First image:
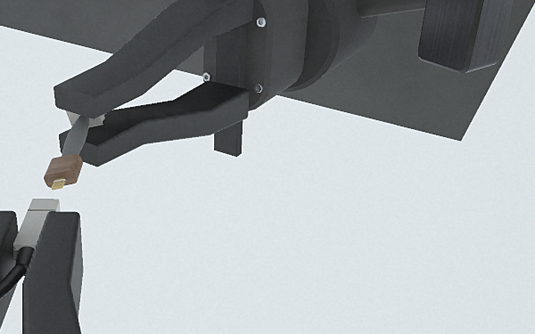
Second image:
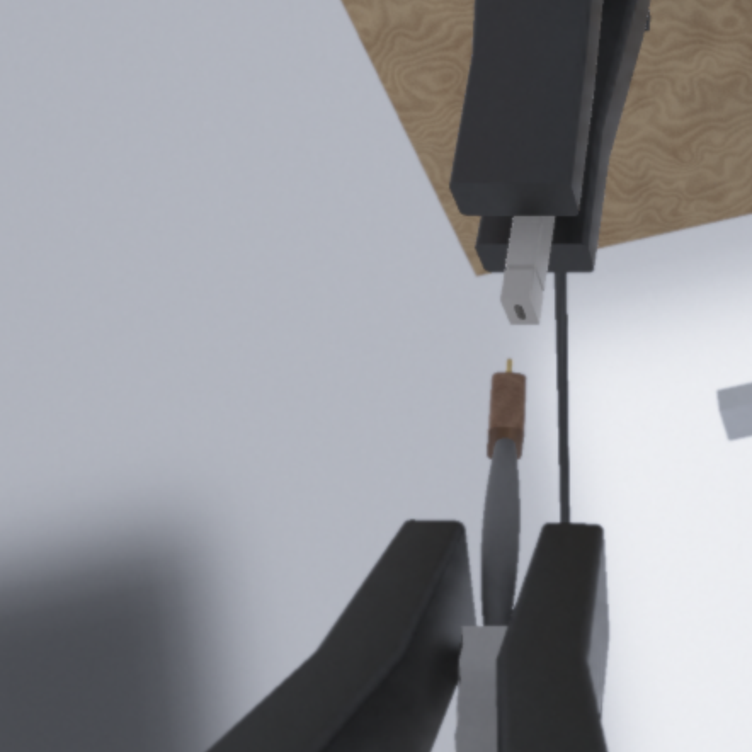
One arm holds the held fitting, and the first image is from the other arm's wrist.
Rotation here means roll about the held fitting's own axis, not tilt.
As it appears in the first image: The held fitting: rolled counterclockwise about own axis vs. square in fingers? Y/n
yes
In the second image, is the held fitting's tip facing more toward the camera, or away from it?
away
